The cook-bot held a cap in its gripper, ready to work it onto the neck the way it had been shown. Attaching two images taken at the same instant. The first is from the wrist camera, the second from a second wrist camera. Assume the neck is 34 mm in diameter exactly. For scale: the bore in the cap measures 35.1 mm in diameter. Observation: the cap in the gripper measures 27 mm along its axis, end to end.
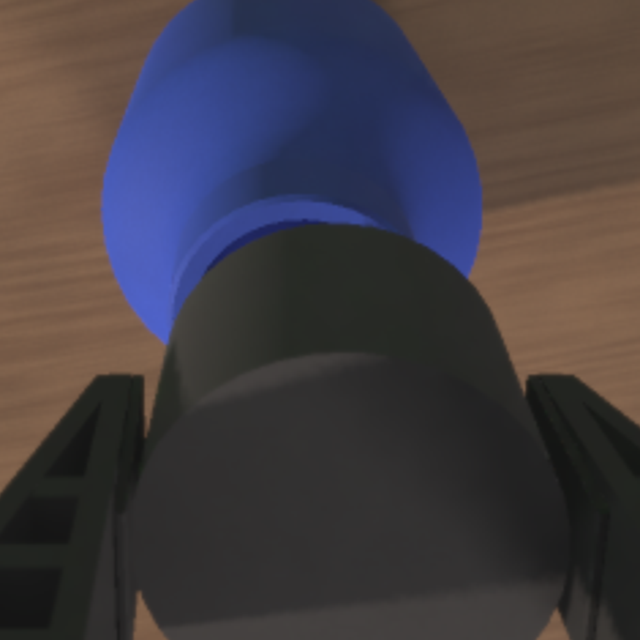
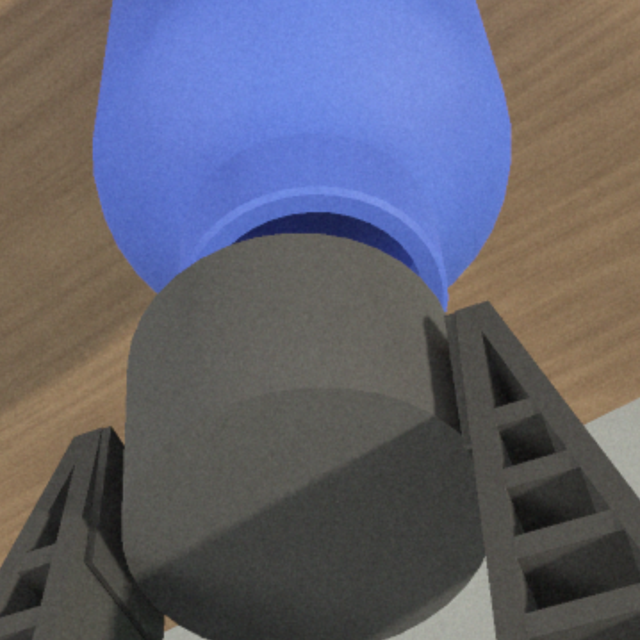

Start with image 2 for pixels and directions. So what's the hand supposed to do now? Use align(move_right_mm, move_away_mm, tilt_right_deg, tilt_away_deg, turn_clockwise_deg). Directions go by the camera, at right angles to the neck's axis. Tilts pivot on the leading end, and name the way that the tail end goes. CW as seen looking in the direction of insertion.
align(3.1, -0.4, -2, 1, 0)
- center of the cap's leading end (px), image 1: [333, 380]
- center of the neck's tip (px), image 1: [301, 322]
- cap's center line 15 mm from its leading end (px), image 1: [339, 462]
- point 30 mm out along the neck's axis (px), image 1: [316, 474]
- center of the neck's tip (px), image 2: [313, 308]
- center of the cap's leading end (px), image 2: [292, 373]
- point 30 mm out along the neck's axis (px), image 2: [326, 470]
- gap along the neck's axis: 12 mm
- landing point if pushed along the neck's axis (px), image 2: [289, 312]
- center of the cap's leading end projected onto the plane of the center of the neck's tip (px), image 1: [325, 326]
